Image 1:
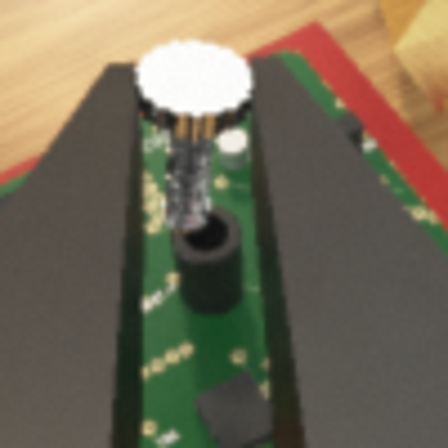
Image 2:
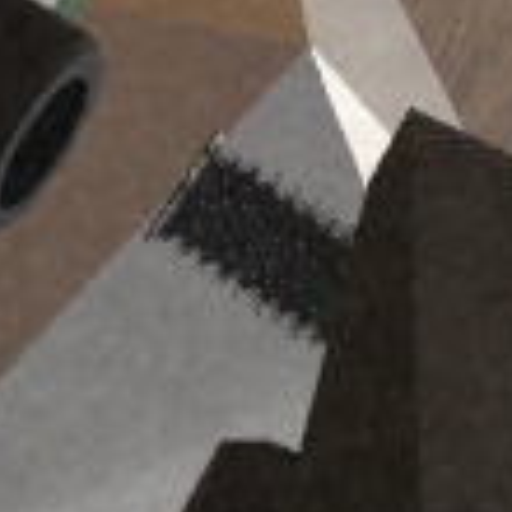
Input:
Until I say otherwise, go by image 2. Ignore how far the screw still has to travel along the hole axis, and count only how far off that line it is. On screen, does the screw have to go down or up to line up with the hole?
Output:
Down
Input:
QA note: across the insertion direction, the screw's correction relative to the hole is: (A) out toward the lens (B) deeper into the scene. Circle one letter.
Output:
B
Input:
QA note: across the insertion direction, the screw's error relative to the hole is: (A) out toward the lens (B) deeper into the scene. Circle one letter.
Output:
A
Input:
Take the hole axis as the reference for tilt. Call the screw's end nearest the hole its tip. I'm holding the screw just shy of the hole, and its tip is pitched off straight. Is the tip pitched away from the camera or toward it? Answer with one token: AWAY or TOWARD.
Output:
TOWARD
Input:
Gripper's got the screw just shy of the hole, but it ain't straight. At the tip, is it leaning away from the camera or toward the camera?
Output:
Toward
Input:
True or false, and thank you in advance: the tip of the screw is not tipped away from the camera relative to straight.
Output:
True
